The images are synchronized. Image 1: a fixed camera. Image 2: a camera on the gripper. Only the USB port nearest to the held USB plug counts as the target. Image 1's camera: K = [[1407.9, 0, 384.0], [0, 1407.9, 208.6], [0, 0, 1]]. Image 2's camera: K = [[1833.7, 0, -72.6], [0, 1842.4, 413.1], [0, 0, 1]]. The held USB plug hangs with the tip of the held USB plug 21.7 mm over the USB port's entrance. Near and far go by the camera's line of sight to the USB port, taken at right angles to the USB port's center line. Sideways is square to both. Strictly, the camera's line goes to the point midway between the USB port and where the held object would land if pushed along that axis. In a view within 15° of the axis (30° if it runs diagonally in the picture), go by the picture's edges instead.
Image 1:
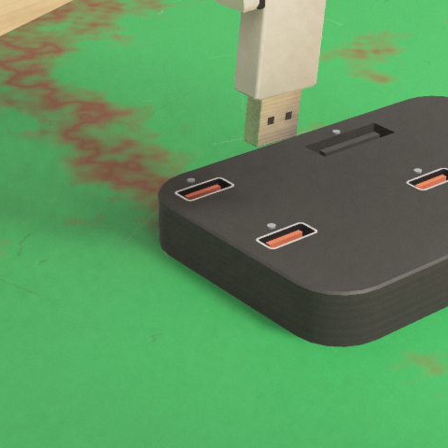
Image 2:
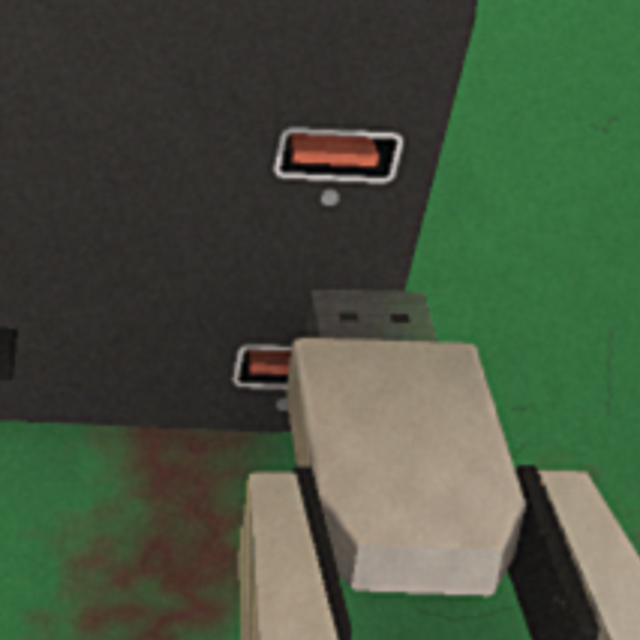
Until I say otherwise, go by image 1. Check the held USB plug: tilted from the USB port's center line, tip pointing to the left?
Yes
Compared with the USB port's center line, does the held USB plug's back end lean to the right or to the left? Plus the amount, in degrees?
Right, 5 degrees
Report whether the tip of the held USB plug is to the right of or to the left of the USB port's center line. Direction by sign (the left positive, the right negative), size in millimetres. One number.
3.9
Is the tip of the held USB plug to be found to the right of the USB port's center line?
No
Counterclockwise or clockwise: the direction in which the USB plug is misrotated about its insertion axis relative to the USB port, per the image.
counterclockwise
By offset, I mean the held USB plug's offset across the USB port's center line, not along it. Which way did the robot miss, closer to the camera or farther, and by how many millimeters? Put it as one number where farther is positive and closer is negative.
+4.3 mm
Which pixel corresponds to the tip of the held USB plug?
[270, 138]
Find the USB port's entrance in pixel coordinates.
[286, 235]
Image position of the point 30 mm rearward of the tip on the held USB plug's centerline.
[283, 8]
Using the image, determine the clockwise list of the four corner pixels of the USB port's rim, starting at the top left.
[257, 239], [301, 223], [316, 231], [272, 248]
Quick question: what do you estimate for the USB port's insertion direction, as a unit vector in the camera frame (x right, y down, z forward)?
[-0.04, 0.89, 0.45]
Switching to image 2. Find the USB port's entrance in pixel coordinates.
[338, 155]
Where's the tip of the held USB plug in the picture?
[364, 307]
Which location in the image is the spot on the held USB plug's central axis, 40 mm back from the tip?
[420, 543]
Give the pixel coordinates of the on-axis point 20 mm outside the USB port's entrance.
[371, 252]
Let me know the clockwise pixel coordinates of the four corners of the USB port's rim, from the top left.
[286, 132], [398, 137], [389, 178], [278, 172]
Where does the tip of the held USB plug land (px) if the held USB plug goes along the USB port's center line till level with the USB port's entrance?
[330, 199]
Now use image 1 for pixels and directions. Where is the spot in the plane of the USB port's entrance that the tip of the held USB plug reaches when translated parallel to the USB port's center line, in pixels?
[269, 226]
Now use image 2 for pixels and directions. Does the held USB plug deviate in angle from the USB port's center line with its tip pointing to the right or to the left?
Right
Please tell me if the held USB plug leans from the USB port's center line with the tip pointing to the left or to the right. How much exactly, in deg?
Right, 2 degrees
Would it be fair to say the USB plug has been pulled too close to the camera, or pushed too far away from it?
pushed
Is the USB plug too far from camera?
Yes
